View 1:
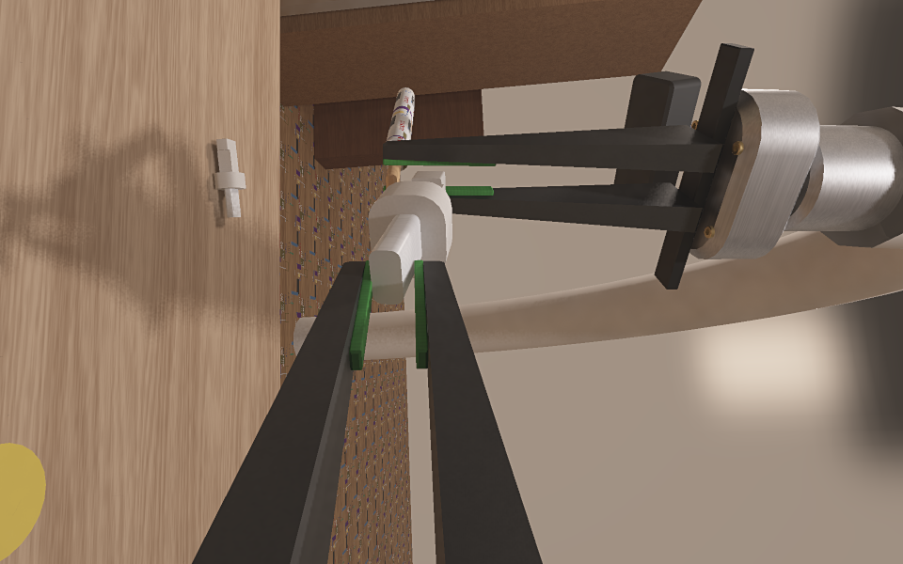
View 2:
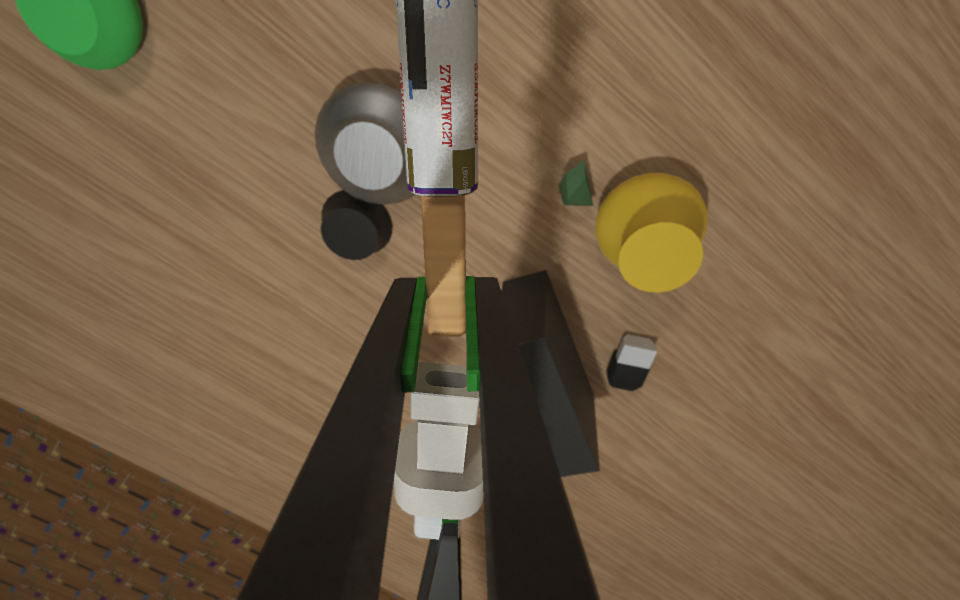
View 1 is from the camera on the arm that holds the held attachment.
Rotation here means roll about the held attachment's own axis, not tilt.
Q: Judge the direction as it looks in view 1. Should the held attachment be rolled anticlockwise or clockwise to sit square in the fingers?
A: Clockwise
